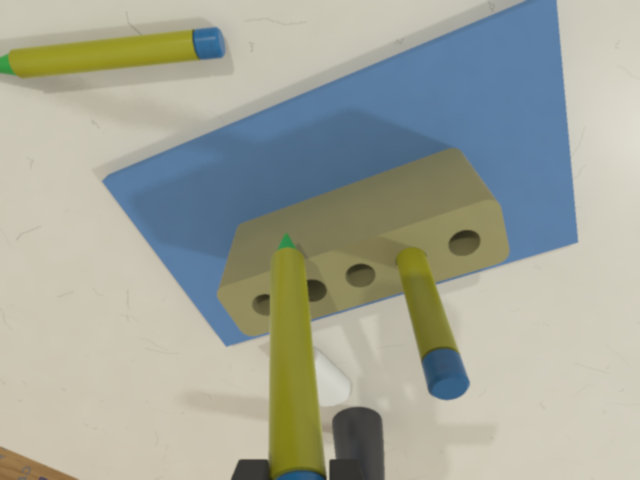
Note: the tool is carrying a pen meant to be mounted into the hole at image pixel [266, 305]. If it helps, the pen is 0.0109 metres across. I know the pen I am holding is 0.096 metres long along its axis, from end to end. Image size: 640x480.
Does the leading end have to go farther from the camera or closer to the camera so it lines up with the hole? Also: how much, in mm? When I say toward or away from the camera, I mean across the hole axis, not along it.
Farther, 34.5 mm
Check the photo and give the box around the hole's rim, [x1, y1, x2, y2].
[251, 294, 280, 315]
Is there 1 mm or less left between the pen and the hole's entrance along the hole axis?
Yes
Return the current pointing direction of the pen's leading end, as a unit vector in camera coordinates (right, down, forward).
[-0.09, -0.54, 0.84]
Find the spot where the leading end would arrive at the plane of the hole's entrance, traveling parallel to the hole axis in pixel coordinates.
(286, 233)
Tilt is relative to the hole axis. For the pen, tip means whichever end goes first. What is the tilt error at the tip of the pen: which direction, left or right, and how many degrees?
Left, 5°
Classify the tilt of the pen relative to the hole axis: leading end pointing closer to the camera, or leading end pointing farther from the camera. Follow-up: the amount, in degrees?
Farther, 1°
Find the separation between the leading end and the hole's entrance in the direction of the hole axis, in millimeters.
0.2 mm
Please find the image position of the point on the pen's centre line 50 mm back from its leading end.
(290, 337)
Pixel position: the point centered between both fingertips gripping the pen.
(299, 469)
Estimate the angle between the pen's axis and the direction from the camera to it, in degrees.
32°
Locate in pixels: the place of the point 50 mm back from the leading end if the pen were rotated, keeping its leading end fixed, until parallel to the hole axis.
(273, 339)
